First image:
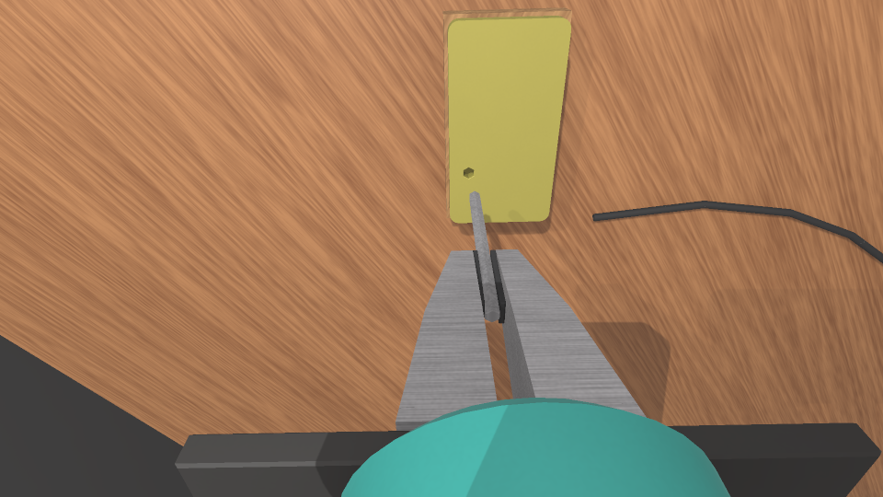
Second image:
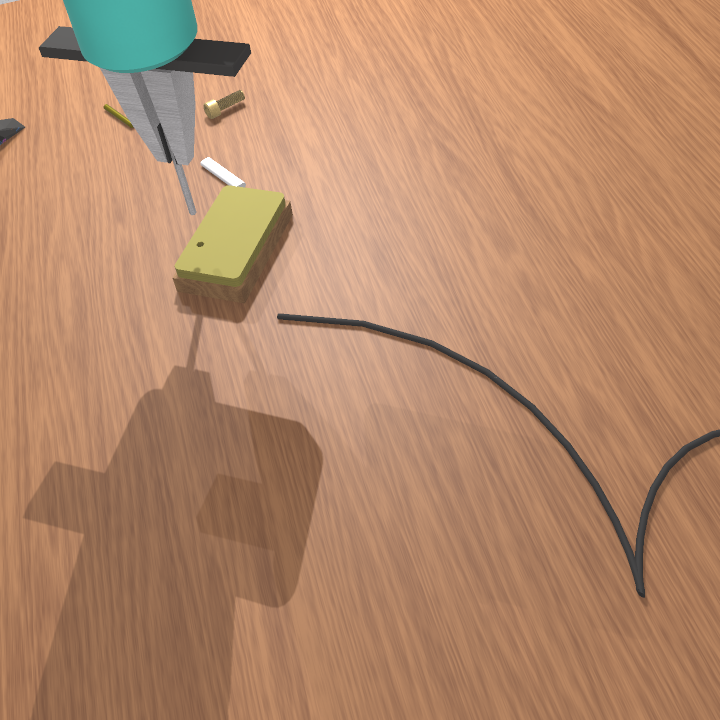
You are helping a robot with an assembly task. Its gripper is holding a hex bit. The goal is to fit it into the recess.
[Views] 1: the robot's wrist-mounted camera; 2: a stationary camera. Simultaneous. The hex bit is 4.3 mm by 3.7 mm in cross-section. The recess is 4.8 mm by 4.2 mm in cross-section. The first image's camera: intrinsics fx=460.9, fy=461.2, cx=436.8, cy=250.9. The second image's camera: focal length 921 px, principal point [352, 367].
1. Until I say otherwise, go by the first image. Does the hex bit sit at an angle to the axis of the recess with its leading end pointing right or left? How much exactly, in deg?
0 deg
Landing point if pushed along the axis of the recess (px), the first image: [470, 170]
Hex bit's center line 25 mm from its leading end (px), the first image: [479, 232]
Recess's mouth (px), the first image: [468, 173]
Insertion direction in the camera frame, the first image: [0.00, -0.54, 0.84]
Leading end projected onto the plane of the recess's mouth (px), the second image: [201, 243]
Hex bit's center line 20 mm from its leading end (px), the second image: [184, 186]
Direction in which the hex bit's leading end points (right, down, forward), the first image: [0.00, -0.56, 0.83]
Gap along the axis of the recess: 23.5 mm
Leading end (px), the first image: [474, 196]
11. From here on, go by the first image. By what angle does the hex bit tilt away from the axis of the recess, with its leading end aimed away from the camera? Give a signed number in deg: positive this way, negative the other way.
-1
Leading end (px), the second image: [193, 213]
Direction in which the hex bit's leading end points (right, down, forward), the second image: [0.10, 0.63, 0.77]
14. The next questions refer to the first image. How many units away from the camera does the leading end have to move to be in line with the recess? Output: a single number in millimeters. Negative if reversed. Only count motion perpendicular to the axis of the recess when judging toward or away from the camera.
1.1
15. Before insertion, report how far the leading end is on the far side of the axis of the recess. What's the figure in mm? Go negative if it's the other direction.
-1.1
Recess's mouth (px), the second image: [200, 244]
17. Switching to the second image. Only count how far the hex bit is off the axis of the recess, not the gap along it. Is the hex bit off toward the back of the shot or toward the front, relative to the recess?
Toward the back
